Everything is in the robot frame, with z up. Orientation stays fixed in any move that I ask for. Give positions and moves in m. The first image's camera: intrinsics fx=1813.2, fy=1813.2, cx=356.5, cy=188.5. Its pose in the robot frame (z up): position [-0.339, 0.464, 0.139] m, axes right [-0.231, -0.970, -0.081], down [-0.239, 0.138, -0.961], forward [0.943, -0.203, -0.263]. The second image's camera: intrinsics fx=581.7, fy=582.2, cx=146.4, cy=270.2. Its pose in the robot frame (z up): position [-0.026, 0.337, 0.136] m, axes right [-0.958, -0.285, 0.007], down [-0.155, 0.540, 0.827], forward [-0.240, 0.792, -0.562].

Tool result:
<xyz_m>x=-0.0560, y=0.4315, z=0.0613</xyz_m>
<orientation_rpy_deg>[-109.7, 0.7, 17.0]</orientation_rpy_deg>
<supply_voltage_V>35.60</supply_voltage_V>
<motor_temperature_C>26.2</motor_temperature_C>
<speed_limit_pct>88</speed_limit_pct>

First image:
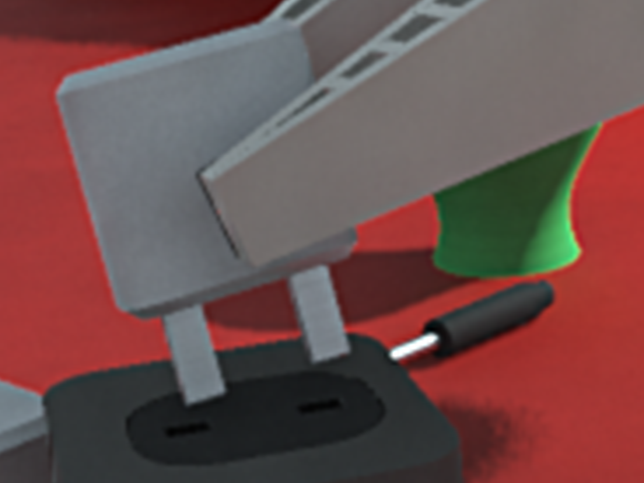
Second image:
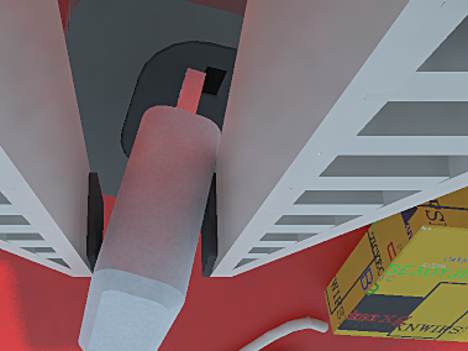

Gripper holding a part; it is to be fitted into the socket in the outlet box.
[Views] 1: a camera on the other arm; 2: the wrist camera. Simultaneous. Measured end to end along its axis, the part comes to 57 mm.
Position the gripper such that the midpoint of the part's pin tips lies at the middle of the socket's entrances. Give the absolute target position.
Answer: x=-0.0610, y=0.4351, z=0.0572
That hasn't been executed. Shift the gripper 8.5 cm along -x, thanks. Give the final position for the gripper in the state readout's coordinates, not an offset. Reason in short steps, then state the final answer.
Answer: Now at x=-0.0560, y=0.4315, z=0.0613
Move by x=-0.0850, y=0.0000, z=0.0000
x: -0.0560 - 0.0850 = -0.1410
y: 0.4315 + 0.0000 = 0.4315
z: 0.0613 + 0.0000 = 0.0613
Final answer: x=-0.1410, y=0.4315, z=0.0613
